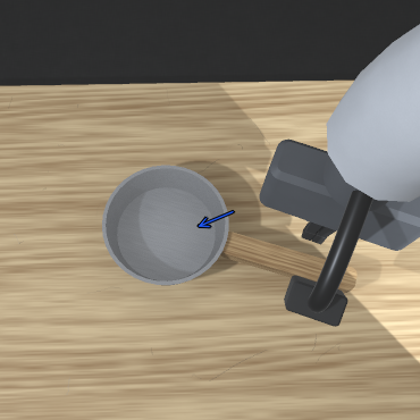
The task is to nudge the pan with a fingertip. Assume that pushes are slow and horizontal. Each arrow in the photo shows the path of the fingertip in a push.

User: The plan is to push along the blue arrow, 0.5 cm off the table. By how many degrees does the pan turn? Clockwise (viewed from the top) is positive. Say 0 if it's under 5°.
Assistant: 0
